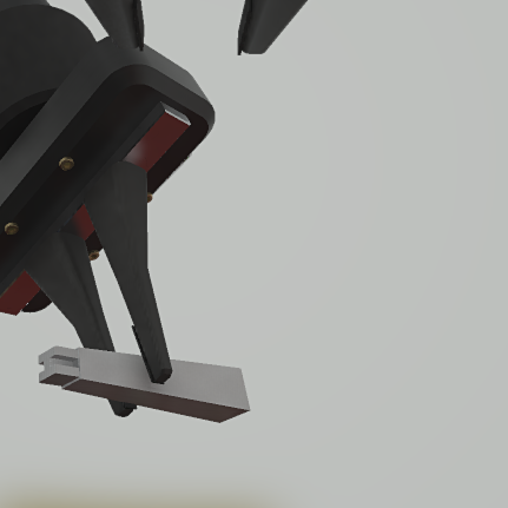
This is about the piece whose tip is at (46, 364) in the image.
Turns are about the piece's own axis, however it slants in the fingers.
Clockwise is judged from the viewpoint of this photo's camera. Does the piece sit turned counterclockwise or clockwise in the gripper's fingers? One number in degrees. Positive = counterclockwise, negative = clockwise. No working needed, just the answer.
-15
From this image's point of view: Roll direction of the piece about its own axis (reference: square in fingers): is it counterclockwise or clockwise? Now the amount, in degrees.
Clockwise, 15 degrees
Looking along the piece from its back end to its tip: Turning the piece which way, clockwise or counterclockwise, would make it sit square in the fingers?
Clockwise
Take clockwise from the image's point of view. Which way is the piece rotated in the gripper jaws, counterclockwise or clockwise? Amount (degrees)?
Clockwise, 15 degrees
